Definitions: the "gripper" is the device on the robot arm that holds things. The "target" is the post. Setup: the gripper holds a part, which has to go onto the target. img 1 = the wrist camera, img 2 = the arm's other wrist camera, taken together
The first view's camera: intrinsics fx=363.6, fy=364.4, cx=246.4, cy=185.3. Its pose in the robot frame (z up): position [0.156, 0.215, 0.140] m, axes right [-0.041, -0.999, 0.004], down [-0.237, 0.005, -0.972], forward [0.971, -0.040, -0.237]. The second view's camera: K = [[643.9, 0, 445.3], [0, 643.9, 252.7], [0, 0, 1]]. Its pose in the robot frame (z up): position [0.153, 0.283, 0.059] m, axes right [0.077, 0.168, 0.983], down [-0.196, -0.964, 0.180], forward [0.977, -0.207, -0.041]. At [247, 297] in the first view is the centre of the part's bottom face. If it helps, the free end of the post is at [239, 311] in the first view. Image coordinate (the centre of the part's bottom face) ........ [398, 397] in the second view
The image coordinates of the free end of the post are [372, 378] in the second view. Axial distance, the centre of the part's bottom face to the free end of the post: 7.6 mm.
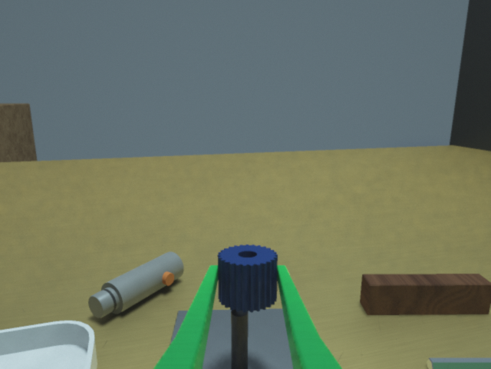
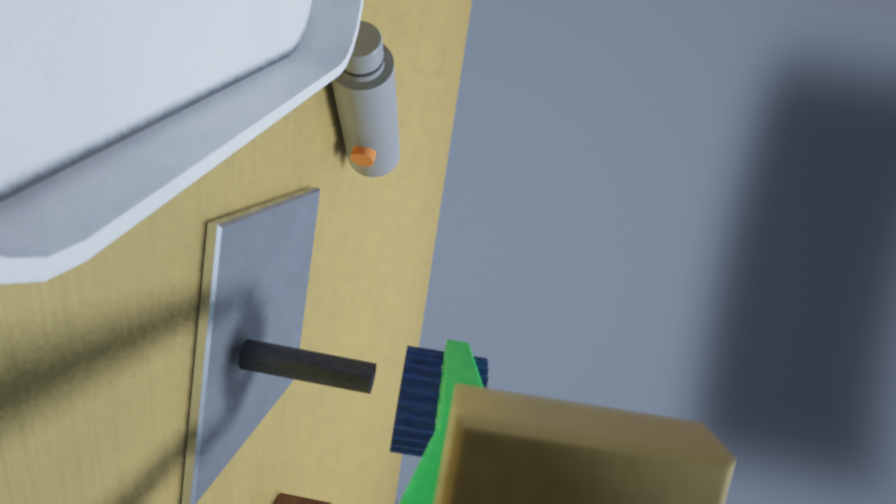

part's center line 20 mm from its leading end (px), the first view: [247, 257]
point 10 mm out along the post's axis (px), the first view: [239, 293]
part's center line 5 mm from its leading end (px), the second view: [417, 400]
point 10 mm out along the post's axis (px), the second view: [409, 385]
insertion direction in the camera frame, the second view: [-0.98, -0.18, 0.04]
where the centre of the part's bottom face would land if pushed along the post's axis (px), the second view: [370, 392]
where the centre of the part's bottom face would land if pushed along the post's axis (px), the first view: [247, 311]
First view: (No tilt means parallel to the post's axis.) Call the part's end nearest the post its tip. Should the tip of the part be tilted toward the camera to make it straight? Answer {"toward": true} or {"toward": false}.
{"toward": false}
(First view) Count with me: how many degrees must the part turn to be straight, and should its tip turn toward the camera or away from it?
4.0 degrees, away from the camera.
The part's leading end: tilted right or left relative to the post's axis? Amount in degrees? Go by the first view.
right, 0.3 degrees
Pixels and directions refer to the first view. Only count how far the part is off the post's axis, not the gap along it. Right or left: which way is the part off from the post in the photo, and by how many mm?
Right, 3.9 mm
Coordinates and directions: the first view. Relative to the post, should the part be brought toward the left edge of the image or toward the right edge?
It should be brought toward the left edge.
